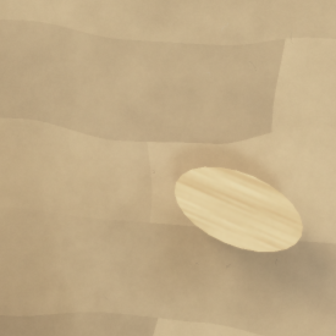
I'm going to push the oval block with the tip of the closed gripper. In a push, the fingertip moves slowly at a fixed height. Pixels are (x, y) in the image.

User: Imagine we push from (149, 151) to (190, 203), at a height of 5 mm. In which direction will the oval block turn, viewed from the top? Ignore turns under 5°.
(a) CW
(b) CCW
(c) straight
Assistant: b
